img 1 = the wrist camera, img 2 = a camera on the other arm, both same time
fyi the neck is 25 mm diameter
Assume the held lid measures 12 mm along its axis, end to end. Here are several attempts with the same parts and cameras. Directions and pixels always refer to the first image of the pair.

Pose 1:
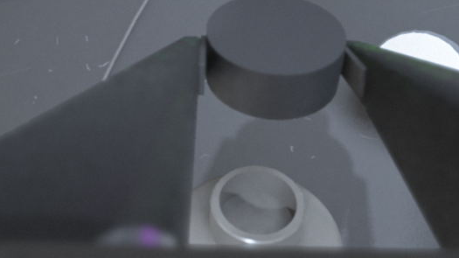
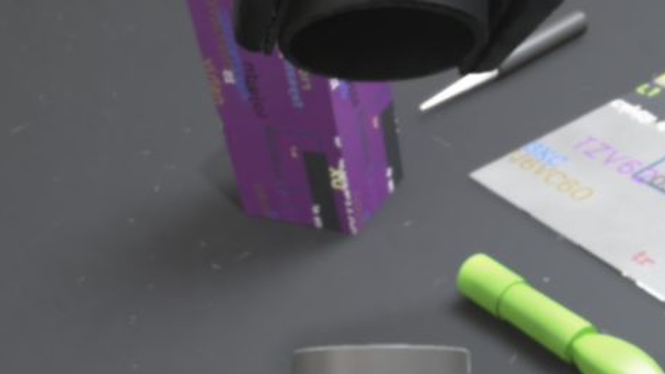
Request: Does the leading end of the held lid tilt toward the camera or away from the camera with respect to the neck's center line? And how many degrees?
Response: 0 degrees
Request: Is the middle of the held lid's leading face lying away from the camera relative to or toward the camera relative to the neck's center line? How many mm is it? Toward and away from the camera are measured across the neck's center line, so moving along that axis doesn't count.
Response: Toward, 0.2 mm
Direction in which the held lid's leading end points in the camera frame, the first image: [-0.04, 0.84, 0.55]

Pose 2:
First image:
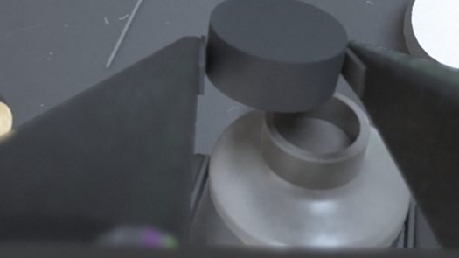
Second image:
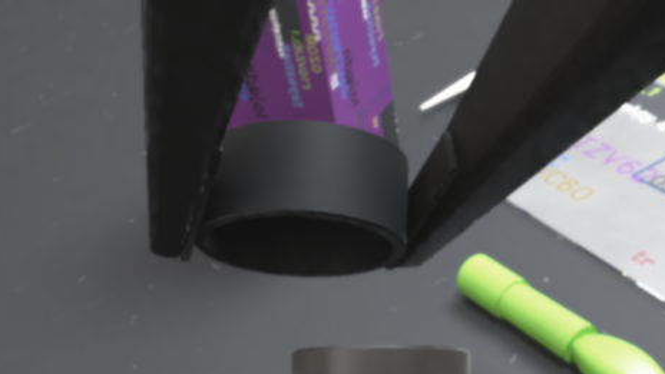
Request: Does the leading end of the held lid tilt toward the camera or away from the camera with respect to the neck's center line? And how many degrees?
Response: Toward, 7 degrees
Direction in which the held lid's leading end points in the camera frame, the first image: [-0.12, 0.88, 0.45]

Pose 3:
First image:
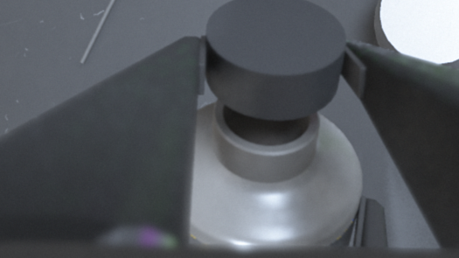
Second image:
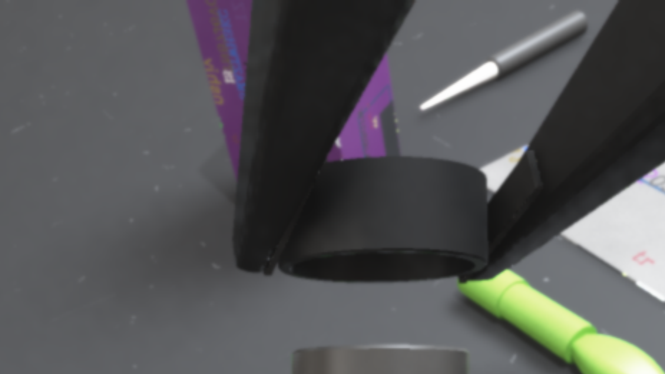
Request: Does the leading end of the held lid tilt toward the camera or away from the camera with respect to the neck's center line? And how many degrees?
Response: 0 degrees
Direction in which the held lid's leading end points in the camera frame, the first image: [-0.03, 0.84, 0.55]

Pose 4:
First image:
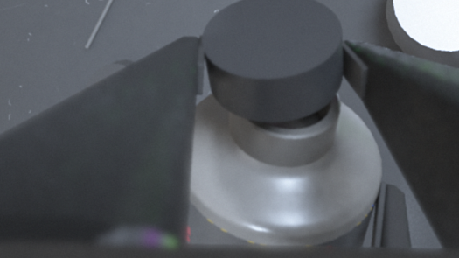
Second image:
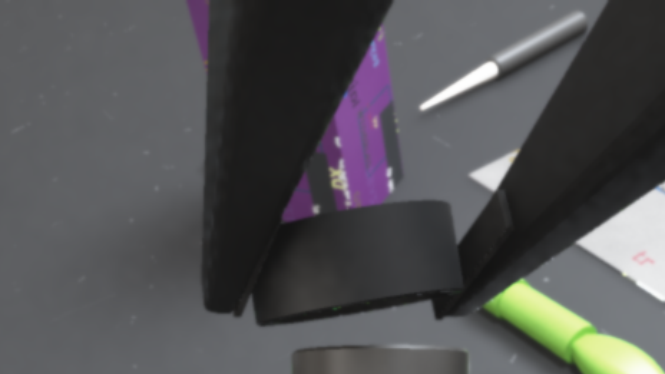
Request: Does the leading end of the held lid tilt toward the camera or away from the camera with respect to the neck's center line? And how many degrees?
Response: Away, 2 degrees
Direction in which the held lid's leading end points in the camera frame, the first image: [0.13, 0.82, 0.56]
